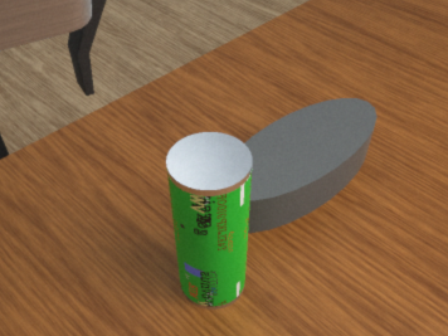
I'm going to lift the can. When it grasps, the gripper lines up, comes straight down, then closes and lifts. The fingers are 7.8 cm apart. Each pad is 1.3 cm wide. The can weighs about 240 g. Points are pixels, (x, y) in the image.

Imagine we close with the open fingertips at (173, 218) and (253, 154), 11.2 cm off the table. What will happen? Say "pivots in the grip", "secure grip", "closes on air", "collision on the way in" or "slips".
secure grip
